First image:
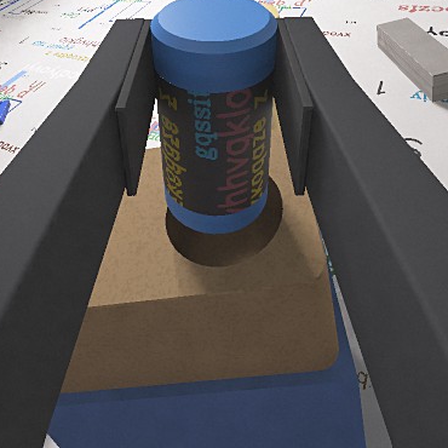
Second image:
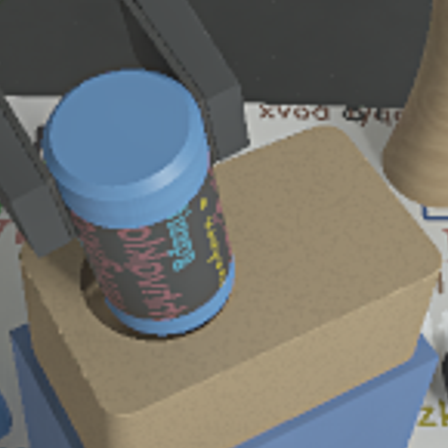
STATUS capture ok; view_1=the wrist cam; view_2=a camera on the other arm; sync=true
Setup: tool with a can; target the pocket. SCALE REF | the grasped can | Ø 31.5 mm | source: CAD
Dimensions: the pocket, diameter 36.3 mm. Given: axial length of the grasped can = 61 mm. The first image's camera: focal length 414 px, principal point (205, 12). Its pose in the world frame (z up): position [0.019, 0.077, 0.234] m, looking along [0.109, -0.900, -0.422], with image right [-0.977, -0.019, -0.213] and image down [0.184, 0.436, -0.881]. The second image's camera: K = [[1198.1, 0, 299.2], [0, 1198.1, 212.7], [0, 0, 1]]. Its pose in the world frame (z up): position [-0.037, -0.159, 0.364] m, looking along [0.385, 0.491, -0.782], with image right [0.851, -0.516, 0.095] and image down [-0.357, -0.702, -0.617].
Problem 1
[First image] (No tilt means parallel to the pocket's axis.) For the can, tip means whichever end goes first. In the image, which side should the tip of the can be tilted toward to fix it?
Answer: Right
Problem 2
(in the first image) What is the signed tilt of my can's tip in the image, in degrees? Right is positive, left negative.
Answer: -11°
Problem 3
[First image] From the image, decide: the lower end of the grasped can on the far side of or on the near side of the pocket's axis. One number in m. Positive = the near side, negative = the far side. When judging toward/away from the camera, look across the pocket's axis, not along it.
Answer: -0.0039
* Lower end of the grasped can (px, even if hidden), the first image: (215, 192)
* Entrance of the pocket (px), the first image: (223, 207)
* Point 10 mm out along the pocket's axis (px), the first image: (216, 184)
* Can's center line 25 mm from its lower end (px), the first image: (215, 129)
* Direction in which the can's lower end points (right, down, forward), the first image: [0.02, 0.91, 0.42]
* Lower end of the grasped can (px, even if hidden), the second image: (169, 278)
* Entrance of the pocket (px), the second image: (156, 276)
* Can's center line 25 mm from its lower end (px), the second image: (151, 223)
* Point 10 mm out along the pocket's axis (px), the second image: (156, 252)
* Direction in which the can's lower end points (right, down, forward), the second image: [0.06, 0.53, 0.85]
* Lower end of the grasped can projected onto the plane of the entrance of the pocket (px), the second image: (169, 285)
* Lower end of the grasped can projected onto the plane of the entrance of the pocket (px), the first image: (217, 198)
